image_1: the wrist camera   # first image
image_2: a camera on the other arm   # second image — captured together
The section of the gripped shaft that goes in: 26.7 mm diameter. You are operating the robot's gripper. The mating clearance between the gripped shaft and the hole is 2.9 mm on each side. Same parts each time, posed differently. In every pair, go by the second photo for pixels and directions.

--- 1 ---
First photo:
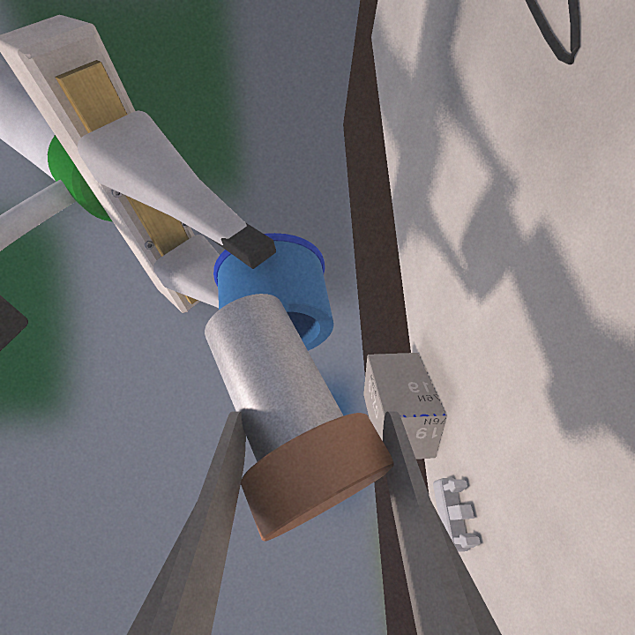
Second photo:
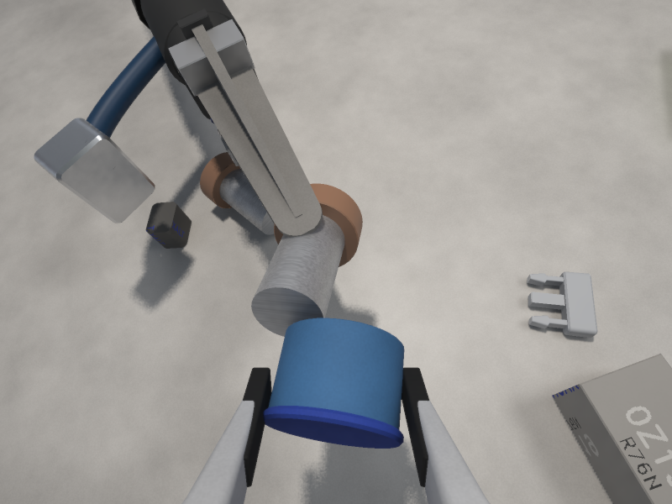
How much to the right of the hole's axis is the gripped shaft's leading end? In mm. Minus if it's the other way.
-22.1

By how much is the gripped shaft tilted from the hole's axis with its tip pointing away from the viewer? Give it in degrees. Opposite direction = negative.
-17

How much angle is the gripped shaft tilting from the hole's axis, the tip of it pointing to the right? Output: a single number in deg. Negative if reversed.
-4

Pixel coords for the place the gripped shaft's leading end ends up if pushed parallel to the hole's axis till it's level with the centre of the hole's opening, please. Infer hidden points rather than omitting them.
(284, 326)

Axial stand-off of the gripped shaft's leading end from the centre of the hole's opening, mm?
4.5 mm

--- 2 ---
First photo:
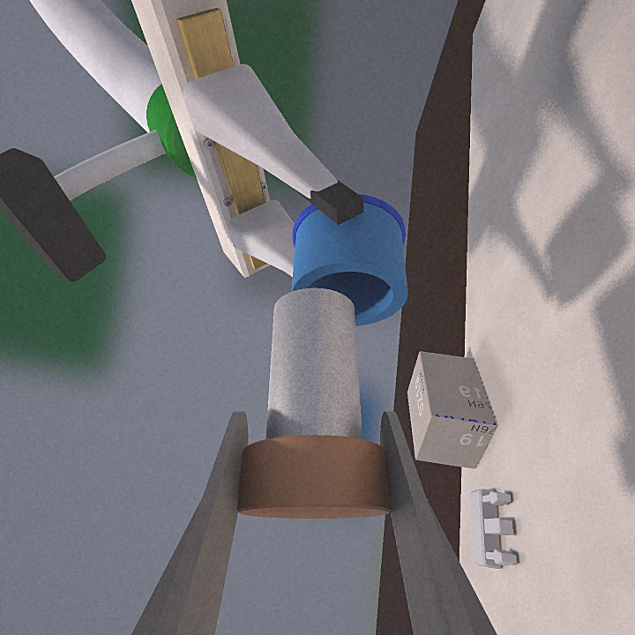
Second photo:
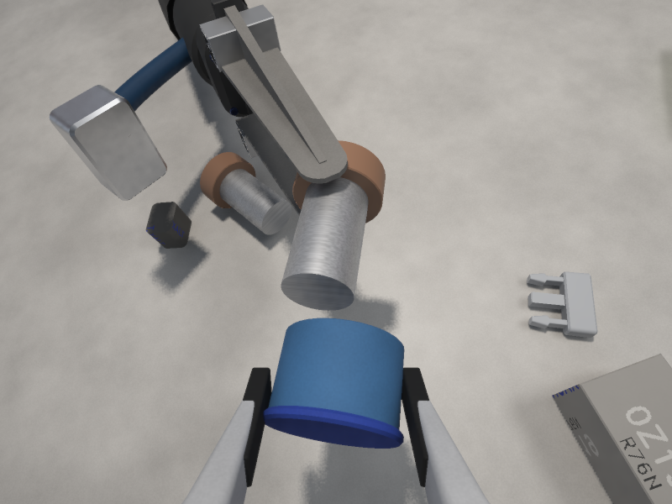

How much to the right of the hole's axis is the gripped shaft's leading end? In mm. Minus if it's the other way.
-12.6

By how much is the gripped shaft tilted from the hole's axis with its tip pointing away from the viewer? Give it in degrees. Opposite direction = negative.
-2

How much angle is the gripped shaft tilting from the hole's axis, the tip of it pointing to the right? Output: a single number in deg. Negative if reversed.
-1

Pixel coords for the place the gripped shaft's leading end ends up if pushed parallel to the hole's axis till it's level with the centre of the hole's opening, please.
(310, 326)

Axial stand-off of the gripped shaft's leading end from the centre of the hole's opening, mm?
12.6 mm

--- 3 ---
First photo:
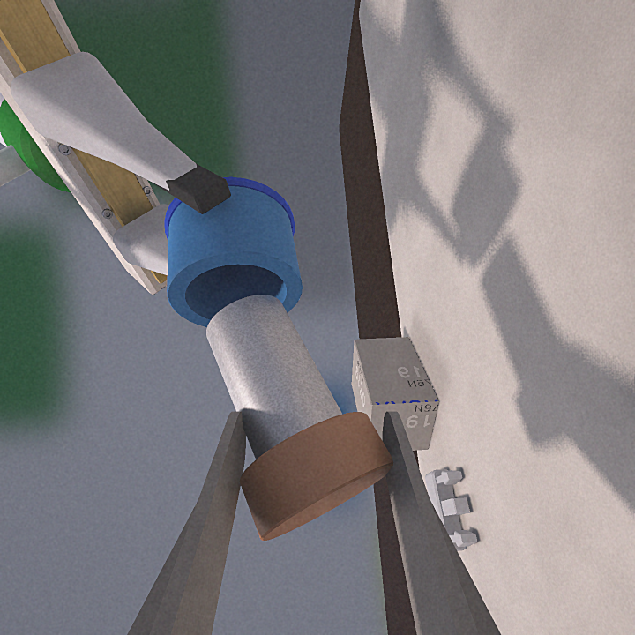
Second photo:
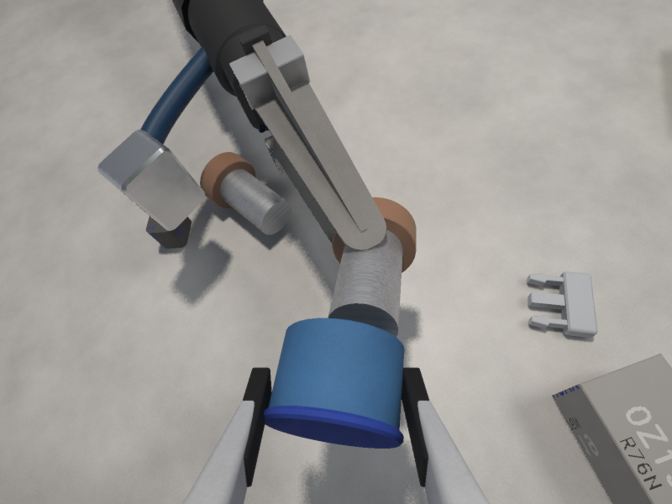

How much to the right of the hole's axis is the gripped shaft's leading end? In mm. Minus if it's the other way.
5.8

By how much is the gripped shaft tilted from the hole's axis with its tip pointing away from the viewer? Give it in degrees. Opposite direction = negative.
-17

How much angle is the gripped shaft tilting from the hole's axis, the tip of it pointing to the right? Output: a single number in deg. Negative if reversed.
-1

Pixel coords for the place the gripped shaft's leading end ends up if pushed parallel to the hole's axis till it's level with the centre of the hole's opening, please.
(360, 345)

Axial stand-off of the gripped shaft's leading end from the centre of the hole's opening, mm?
6.8 mm

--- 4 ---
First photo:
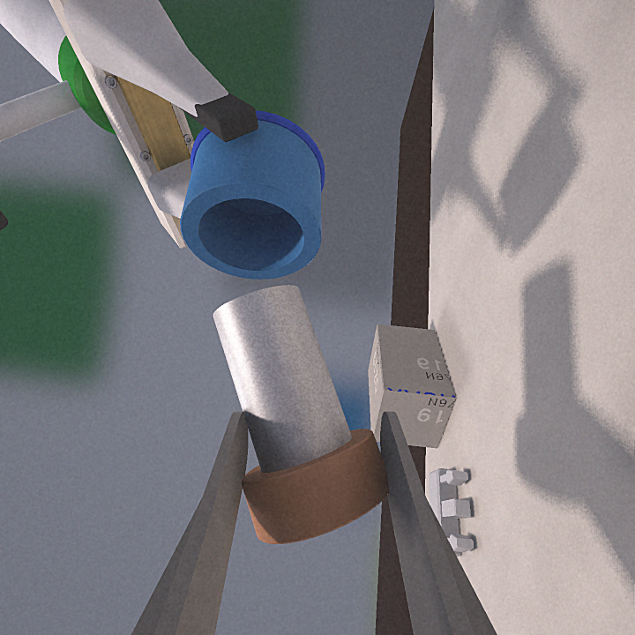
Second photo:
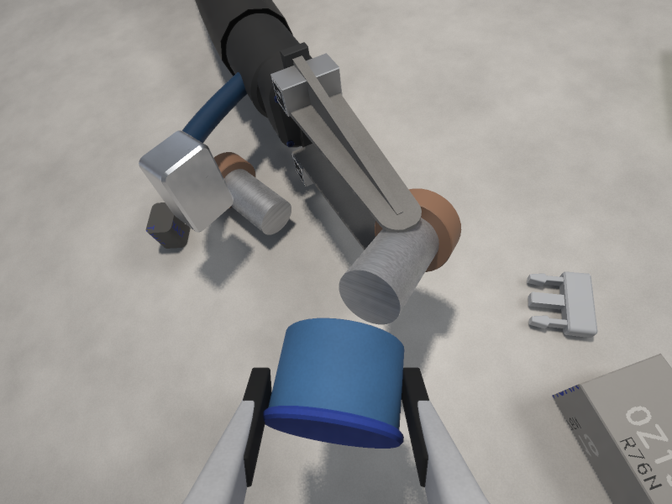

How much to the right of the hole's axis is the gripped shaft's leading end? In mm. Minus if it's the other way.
6.8

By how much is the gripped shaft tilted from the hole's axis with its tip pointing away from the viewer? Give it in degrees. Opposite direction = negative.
-18

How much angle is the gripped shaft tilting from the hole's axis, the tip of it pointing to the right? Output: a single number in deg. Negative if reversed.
-22

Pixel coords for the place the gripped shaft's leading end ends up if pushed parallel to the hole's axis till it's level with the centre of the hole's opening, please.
(362, 346)

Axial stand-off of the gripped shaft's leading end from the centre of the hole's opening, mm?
19.6 mm

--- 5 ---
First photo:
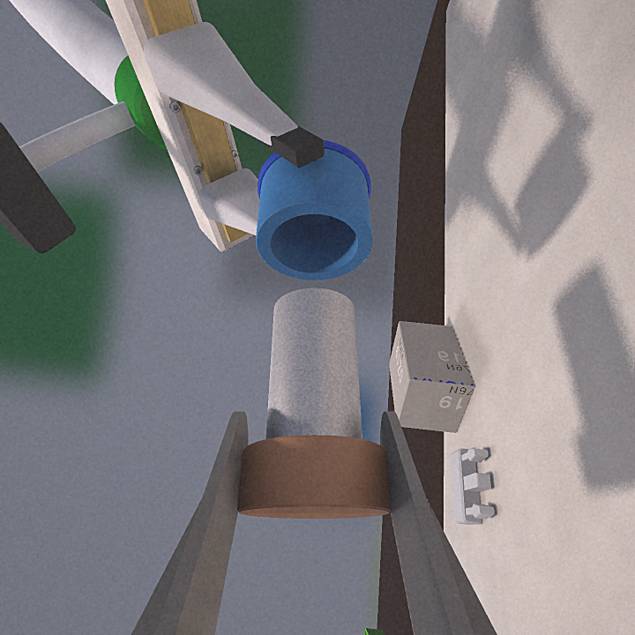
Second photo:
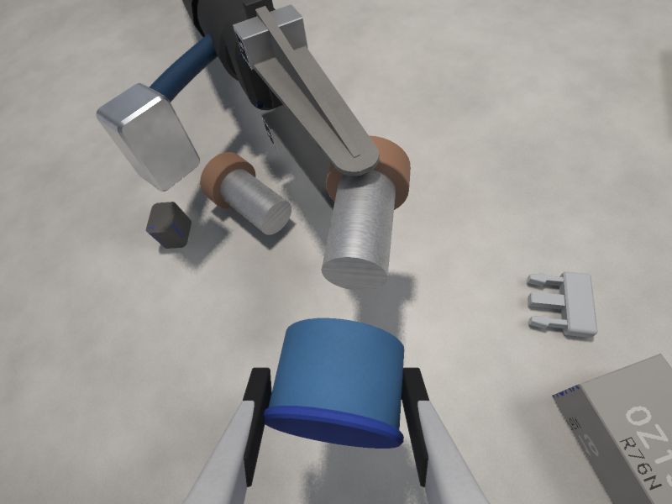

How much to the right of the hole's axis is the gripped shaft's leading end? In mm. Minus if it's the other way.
0.0

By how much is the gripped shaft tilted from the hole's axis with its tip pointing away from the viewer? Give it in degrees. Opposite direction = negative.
0

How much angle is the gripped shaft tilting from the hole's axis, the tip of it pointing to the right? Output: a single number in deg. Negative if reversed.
0

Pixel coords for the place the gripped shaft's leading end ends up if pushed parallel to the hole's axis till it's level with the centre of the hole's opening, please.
(344, 342)

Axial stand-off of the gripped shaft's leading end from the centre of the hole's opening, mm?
28.2 mm

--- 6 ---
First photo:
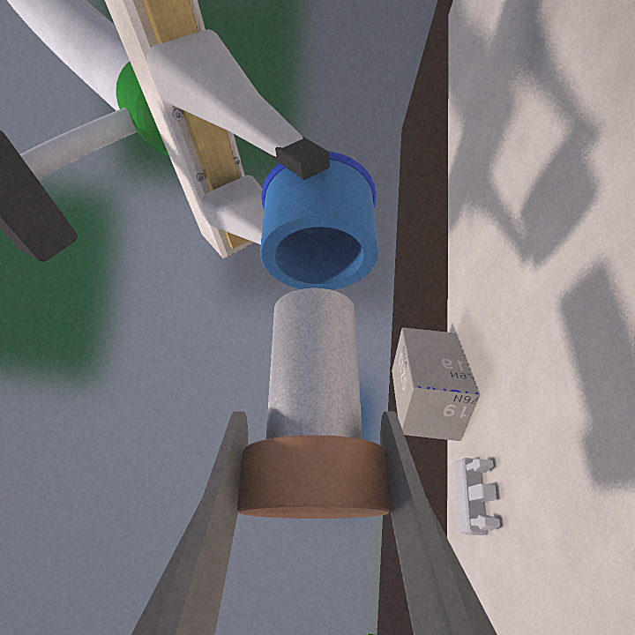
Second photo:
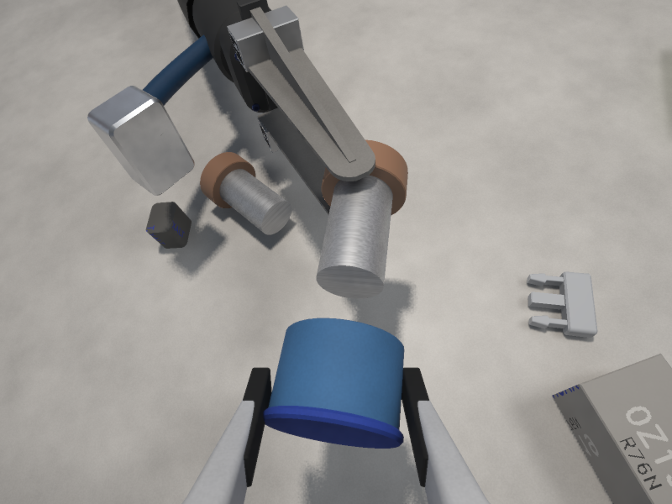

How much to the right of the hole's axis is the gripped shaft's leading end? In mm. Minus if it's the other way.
-1.3

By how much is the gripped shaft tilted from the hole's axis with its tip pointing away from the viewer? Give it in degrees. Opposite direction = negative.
0

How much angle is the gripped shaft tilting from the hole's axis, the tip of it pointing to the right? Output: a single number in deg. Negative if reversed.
0

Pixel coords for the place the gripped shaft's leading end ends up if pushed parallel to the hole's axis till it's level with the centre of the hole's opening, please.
(341, 340)

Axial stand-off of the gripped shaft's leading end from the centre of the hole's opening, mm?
23.4 mm
